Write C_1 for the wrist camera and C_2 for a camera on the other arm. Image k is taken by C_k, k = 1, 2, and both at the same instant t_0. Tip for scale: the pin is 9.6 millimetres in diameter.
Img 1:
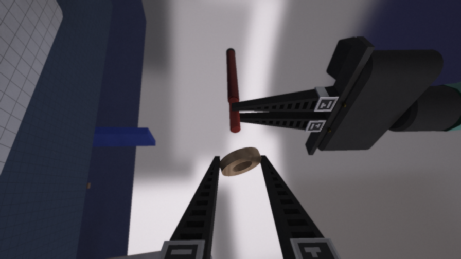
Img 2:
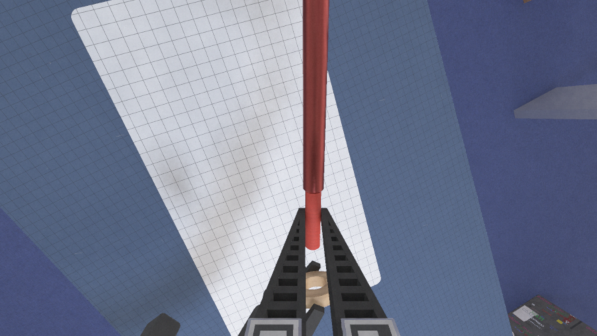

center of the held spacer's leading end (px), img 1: [238, 158]
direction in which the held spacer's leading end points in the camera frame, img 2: [-0.13, -0.99, -0.05]
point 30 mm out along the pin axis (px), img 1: [237, 159]
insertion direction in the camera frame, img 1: [-0.04, -0.76, 0.65]
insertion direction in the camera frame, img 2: [0.00, -0.94, -0.34]
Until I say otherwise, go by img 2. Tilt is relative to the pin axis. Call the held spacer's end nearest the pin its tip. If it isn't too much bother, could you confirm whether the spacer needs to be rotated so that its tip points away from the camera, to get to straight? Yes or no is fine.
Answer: No
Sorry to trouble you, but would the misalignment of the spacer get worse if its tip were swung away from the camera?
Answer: Yes
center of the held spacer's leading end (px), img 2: [314, 282]
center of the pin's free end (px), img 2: [312, 246]
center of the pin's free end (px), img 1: [235, 130]
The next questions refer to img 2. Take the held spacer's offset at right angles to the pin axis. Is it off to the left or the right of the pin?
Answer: right
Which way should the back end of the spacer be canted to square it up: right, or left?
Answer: It should be canted left.
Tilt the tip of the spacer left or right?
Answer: Right
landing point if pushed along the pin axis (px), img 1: [237, 131]
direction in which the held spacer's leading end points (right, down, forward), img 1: [-0.33, -0.80, 0.51]
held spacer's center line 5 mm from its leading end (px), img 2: [315, 289]
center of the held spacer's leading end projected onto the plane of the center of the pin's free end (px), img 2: [314, 248]
